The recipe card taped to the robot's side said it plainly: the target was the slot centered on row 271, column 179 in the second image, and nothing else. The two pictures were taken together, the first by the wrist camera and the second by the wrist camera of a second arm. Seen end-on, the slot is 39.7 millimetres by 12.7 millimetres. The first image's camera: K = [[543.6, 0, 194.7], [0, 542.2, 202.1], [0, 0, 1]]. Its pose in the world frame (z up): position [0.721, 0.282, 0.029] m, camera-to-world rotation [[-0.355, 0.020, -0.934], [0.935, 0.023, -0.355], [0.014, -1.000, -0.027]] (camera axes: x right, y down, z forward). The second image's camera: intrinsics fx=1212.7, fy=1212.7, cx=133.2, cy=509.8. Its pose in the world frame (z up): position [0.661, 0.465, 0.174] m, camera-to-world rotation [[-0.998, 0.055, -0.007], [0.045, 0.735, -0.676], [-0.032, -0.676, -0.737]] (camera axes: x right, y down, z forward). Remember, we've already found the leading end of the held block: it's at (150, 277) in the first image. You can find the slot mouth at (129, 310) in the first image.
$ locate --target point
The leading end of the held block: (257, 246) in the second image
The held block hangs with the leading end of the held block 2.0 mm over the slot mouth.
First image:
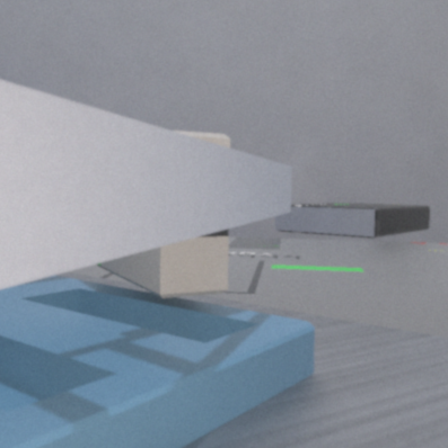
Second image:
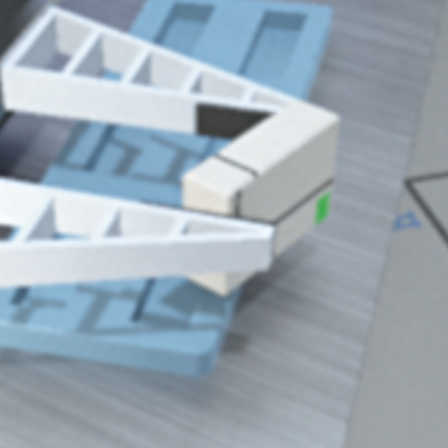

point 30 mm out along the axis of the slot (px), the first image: (131, 117)
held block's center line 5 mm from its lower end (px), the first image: (151, 251)
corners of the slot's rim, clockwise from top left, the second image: (174, 217), (226, 224), (186, 330), (128, 321)
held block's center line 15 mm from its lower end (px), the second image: (261, 188)
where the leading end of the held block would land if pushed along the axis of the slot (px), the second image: (257, 254)
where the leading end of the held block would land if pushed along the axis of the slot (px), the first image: (150, 288)
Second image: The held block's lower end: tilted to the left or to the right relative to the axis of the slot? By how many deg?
0°
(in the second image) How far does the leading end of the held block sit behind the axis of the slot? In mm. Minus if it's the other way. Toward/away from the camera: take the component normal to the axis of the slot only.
6.7
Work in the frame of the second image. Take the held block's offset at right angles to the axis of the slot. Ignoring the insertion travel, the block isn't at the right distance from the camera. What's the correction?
Bring it closer to the camera.
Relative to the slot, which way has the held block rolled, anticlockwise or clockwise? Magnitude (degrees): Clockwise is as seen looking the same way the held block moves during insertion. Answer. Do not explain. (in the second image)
clockwise, 26°
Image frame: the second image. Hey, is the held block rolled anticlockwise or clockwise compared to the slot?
clockwise
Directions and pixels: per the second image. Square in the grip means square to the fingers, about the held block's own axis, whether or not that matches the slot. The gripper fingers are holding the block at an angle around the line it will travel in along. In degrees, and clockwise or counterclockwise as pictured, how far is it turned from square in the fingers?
23 degrees, clockwise
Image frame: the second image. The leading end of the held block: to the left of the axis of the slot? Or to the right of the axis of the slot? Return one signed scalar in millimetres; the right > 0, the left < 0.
17.3
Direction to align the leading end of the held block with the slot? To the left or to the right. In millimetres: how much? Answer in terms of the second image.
left, 17.3 mm
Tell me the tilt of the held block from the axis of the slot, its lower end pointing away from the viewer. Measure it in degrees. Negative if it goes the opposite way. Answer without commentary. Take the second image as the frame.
0
